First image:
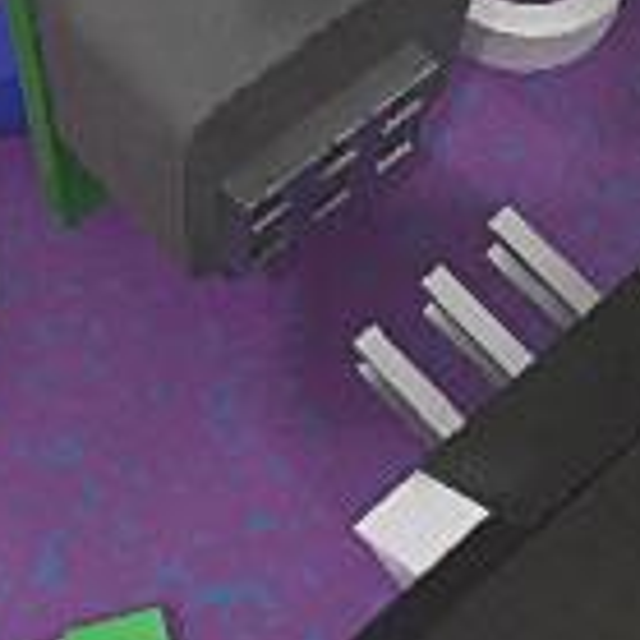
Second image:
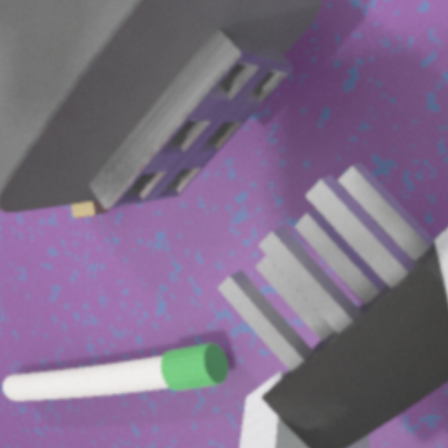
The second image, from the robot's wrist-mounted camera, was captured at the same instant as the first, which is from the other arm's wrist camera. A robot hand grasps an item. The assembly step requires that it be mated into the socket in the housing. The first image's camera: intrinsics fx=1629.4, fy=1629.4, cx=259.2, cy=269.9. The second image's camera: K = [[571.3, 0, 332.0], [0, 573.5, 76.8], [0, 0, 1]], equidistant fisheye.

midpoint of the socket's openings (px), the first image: (338, 176)
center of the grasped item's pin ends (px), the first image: (431, 292)
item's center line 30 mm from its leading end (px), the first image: (590, 453)
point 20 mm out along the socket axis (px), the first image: (438, 278)
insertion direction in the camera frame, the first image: [-0.65, -0.70, 0.29]
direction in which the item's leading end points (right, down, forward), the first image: [-0.65, -0.69, 0.31]
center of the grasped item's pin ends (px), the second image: (289, 226)
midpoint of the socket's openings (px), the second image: (204, 136)
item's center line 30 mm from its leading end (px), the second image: (414, 359)
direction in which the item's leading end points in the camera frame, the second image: [-0.67, -0.69, 0.28]
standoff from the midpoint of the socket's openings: 19.9 mm
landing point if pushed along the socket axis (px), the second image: (213, 139)
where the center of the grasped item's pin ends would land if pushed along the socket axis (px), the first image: (332, 191)
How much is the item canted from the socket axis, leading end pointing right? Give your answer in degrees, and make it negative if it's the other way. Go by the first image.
0
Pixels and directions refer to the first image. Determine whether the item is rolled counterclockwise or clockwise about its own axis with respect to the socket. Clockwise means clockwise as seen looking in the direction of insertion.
counterclockwise
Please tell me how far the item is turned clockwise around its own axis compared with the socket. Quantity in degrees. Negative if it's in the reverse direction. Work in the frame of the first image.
-9
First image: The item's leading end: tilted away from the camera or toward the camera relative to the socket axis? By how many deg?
away, 1°
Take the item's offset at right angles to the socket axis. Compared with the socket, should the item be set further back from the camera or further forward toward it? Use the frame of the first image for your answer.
Further forward
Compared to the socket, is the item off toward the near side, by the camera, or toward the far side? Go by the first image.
Toward the far side, 3.4 mm.
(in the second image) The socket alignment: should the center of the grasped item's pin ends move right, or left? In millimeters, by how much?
left, 0.9 mm
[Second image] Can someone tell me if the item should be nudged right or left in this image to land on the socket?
It should be nudged left.
